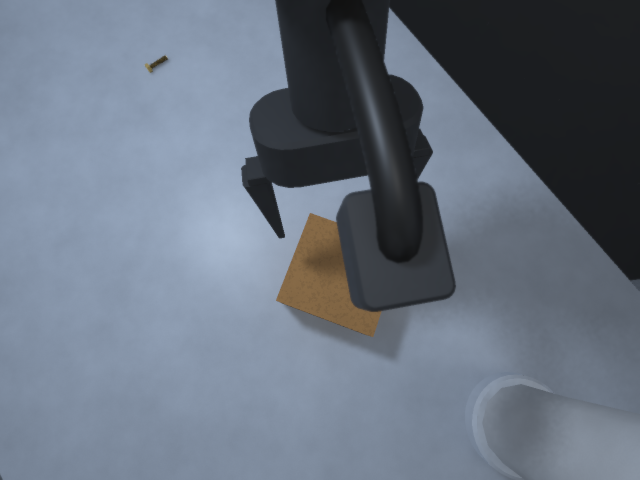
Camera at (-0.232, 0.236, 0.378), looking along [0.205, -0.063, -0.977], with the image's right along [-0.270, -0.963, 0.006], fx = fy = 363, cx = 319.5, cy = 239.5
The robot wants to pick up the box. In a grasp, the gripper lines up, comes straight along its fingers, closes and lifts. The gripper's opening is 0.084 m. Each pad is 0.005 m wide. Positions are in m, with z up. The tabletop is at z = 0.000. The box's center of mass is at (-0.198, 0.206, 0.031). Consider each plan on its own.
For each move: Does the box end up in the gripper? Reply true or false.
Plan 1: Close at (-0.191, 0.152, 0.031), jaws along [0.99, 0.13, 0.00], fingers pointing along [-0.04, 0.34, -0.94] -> false
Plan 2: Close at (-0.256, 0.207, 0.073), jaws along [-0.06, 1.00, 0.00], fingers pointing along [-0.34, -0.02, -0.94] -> false
